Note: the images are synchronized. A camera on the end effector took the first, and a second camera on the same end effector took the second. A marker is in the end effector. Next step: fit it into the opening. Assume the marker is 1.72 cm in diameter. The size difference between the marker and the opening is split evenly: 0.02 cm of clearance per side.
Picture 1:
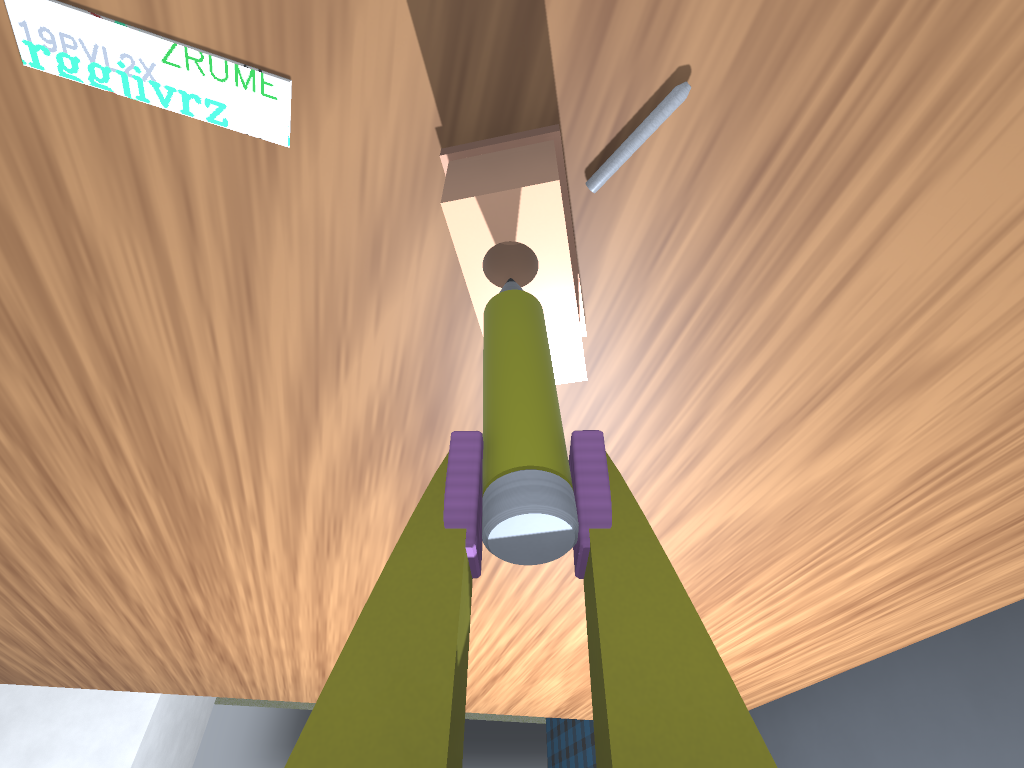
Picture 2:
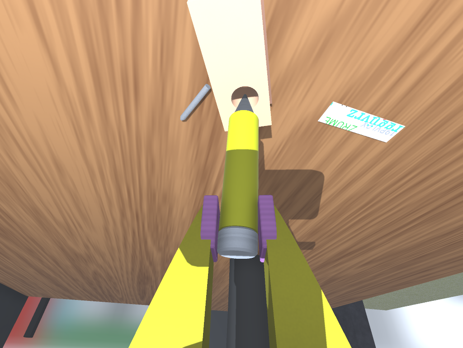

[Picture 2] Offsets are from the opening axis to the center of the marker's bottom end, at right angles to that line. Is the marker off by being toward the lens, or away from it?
Toward the lens, 4 mm.

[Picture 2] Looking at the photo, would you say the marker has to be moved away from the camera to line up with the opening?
Yes

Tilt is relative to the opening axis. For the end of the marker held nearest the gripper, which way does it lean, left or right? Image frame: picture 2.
left

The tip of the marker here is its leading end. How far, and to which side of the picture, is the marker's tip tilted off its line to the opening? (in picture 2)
3° to the right

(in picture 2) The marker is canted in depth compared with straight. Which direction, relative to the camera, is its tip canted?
Toward the camera
